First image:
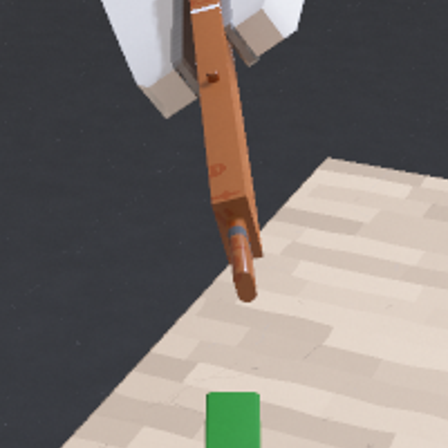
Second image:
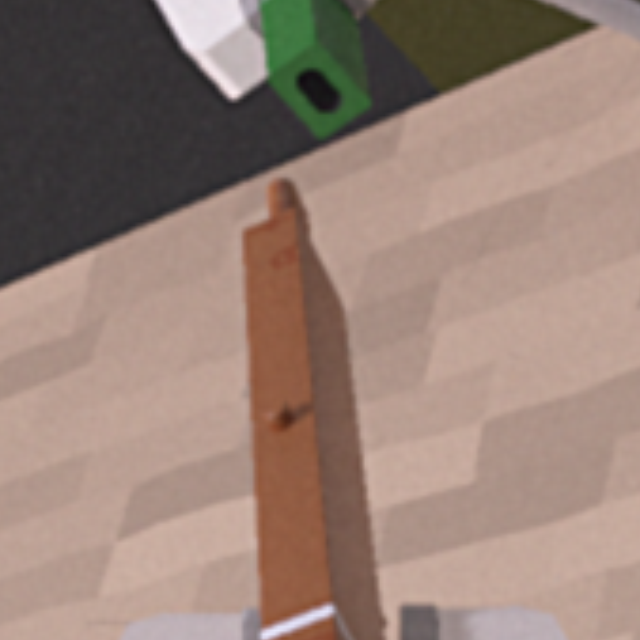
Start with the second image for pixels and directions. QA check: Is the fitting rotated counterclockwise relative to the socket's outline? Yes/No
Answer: No
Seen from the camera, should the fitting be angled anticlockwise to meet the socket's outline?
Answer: Yes
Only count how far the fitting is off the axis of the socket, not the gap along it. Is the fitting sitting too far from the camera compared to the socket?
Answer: No
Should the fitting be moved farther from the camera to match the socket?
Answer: Yes
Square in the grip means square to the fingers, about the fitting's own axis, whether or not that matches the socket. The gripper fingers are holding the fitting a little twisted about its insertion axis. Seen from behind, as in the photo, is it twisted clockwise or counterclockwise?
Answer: Counterclockwise
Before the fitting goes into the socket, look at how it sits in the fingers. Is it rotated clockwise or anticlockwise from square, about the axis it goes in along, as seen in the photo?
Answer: It's rotated anticlockwise from square.
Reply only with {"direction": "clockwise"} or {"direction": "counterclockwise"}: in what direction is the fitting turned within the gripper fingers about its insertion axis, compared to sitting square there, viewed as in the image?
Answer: {"direction": "counterclockwise"}
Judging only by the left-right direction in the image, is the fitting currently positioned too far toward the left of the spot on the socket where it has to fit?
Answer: Yes
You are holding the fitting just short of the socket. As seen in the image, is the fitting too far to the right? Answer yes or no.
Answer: No
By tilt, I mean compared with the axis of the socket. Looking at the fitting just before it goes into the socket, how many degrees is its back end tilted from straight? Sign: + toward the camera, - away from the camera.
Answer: +8°
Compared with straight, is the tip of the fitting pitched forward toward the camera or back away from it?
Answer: The tip is pitched back away from the camera.
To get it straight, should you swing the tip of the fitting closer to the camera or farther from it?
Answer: closer
